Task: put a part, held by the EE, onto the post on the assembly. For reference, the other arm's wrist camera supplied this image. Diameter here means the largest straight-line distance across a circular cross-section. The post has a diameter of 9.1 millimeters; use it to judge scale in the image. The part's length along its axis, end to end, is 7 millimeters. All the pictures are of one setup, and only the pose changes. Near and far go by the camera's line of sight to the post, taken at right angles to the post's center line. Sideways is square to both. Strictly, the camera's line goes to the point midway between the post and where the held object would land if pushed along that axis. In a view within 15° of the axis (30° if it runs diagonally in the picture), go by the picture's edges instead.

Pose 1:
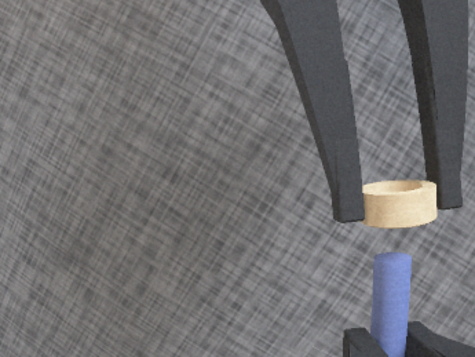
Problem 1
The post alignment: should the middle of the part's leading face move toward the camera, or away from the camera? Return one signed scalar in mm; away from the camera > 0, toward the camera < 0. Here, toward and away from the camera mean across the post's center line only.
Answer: -2
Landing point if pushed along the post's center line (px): (397, 255)

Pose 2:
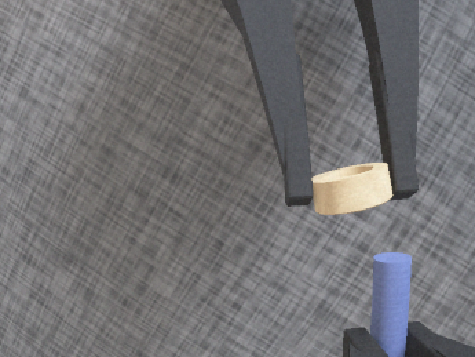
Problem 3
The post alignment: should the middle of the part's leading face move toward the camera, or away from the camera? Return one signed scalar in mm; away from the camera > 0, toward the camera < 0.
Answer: -1
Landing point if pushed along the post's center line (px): (353, 256)

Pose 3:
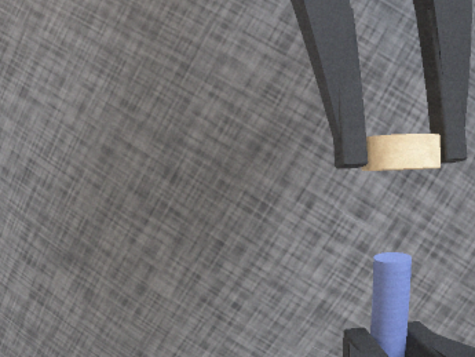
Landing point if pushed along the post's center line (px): (400, 256)

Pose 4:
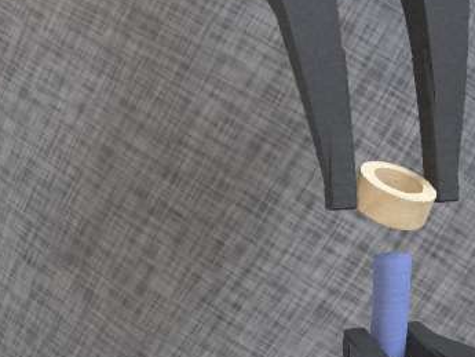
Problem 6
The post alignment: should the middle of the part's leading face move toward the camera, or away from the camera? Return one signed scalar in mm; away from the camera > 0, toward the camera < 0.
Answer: -1
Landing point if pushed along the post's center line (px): (387, 256)

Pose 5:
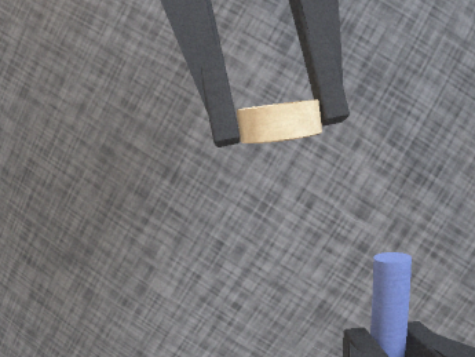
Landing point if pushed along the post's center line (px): (284, 261)

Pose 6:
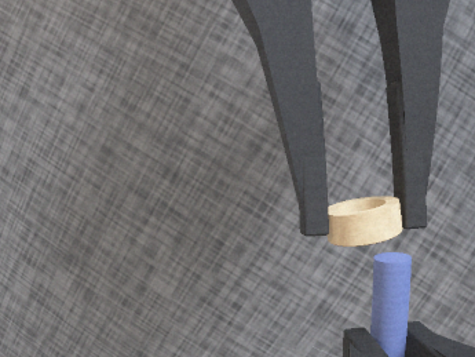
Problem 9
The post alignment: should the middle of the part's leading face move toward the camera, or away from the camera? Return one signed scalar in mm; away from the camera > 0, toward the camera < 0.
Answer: -5
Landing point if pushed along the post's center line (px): (364, 251)

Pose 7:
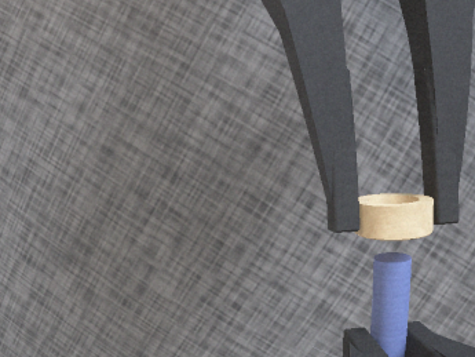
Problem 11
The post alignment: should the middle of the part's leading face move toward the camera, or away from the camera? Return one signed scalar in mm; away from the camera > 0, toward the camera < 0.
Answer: 0
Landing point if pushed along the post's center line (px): (392, 257)

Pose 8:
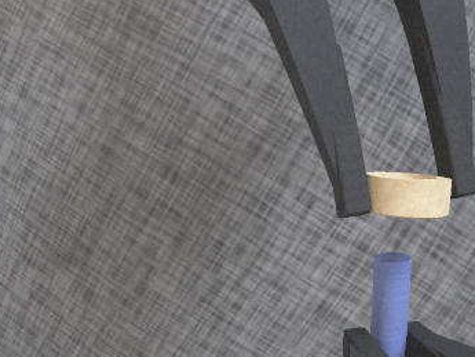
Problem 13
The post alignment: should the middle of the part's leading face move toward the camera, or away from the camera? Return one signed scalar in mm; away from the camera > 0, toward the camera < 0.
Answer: 8
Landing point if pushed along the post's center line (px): (404, 267)
